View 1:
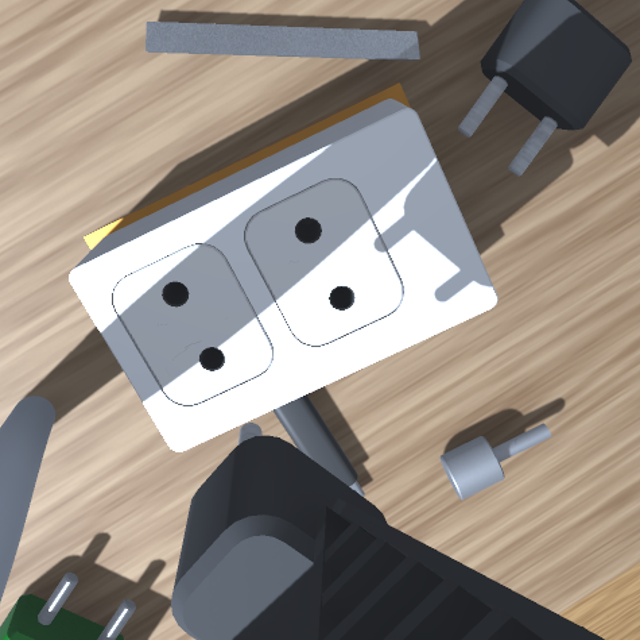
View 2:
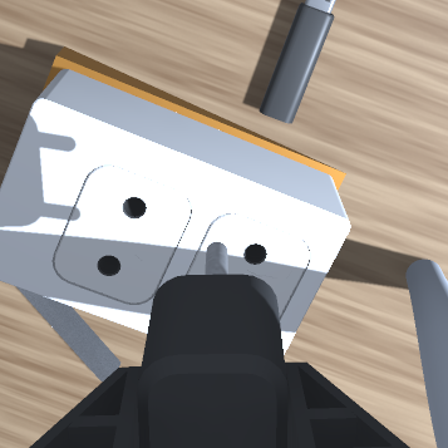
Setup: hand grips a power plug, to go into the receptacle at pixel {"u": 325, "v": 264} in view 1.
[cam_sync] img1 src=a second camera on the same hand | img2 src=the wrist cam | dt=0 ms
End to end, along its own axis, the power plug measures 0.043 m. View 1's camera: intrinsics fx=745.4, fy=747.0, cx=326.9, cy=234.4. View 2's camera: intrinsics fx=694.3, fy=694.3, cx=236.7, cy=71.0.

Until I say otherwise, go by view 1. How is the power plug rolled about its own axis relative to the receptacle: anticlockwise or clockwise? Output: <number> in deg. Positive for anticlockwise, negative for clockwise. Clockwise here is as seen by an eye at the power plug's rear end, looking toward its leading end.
24
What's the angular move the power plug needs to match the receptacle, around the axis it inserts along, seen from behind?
24 degrees clockwise
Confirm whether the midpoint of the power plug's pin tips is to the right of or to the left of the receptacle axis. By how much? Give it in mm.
Left, 10.8 mm
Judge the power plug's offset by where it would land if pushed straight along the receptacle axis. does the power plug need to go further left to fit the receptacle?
no
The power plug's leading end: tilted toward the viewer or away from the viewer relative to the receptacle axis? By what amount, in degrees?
Away, 1 degree
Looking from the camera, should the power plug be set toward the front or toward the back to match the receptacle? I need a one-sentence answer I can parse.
It should be set toward the front.
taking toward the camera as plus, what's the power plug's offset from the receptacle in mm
-26.0 mm
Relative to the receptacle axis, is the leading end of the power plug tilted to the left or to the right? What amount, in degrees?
Left, 1 degree
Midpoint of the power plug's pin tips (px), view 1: (288, 459)
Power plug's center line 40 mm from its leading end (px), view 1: (291, 607)
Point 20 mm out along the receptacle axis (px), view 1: (329, 291)
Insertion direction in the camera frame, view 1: [-0.05, -0.25, 0.97]
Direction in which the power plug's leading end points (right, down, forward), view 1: [-0.06, -0.24, 0.97]
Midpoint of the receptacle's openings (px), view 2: (121, 237)
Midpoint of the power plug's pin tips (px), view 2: (217, 290)
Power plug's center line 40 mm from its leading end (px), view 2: (213, 435)
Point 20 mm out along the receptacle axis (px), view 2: (110, 277)
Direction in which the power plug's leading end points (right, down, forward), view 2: [-0.01, -0.26, 0.97]
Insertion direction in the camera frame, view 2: [-0.03, -0.26, 0.97]
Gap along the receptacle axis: 42.8 mm
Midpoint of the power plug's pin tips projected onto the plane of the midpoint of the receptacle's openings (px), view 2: (217, 201)
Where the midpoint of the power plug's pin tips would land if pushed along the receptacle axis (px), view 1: (288, 367)
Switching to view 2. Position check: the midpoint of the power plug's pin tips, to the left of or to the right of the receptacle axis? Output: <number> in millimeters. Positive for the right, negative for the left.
24.3
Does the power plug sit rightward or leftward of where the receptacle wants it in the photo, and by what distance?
Rightward, 24.3 mm
